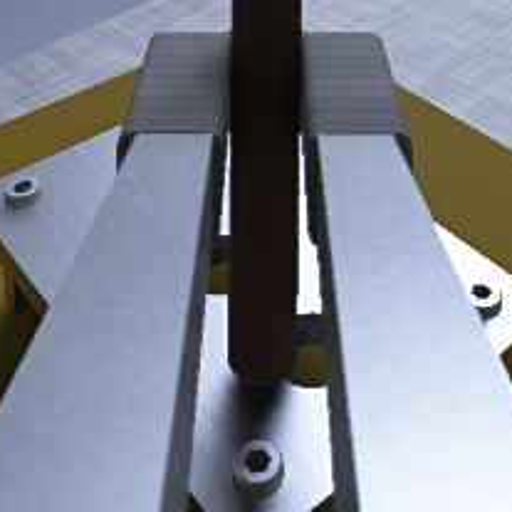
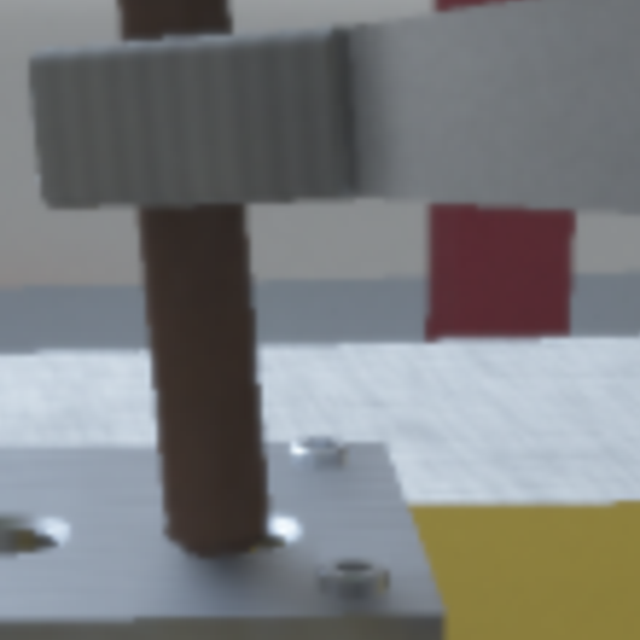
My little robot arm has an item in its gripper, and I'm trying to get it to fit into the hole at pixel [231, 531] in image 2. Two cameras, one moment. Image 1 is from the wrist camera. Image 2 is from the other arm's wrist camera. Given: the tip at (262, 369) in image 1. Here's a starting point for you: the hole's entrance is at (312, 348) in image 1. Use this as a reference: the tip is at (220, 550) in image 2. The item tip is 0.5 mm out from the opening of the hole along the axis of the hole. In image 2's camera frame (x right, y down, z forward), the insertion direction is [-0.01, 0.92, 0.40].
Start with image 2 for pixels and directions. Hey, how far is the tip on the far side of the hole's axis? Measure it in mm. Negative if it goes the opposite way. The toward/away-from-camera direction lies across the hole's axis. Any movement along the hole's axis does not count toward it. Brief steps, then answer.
Image 2: tip at (220, 550), hole at (231, 531)
Image 1: tip at (262, 369), hole at (312, 348)
Let g be the gap along the axis, d the offset away from image 2's camera, and s the offset to the right in image 2
s ≈ -0.8 mm
In image 2 it looks -1.3 mm out along the axis: 0.96 g + 0.29 d = -1.3
In image 1 it looks -5.1 mm across the axis (right is positive): 0.8 d + 0.6 s = -5.1
Solving: g = 0.4 mm, d = -5.8 mm
=> -5.8
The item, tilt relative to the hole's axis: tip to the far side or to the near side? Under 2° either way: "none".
near side
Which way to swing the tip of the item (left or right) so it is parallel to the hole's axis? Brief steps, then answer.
Tip at (220, 550)
30 mm back along its center line: (181, 86)
If it were straight, that would be at (216, 89)
The difference has a component of 36.3 px left
At about 15.89 px/mm, that's 36.3 / 15.89 = 2.3 mm
Its rear end leans asin(2.3 / 30) = 4° that way, so its tip points right
=> left
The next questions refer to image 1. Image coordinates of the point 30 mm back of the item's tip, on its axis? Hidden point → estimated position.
(266, 69)
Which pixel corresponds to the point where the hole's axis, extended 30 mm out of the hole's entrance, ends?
(303, 75)
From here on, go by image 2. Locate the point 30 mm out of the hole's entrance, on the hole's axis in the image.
(229, 85)
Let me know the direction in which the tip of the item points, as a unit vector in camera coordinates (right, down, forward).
[0.07, 0.95, 0.30]
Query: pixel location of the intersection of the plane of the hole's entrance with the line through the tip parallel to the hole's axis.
(220, 556)
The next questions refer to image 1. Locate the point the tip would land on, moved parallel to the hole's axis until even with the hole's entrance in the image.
(262, 373)
